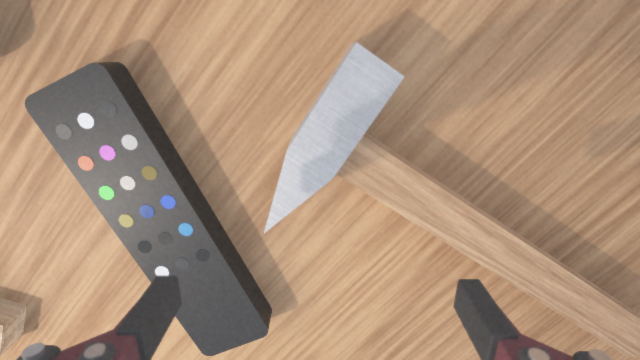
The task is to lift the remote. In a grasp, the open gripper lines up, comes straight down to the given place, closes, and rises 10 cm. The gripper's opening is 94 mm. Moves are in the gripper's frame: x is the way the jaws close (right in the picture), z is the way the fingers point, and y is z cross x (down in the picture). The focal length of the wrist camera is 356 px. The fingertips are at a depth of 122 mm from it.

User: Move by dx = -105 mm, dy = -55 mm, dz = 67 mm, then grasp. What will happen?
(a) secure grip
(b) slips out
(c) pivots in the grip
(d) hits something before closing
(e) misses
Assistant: a
